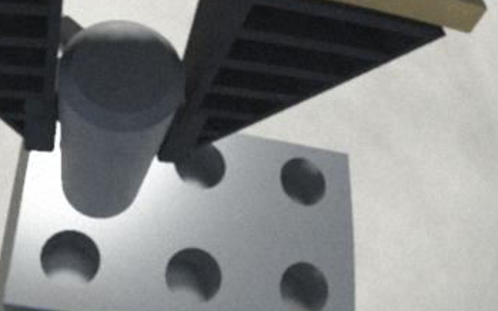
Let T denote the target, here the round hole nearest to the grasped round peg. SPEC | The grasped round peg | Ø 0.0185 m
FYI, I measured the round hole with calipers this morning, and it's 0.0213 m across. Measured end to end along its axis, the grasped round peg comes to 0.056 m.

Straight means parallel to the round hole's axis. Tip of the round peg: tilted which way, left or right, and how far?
2° to the right
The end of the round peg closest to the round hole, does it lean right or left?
It leans right.
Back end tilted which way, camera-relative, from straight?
Toward the camera.
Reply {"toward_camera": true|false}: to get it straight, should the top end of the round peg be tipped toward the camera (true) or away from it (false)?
{"toward_camera": false}
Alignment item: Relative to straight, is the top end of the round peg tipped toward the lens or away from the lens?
The top end is tipped 7° toward the lens.
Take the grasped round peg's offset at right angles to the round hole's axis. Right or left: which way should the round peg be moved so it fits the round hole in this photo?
left
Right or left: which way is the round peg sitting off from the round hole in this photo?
right
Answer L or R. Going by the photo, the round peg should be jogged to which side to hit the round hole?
L
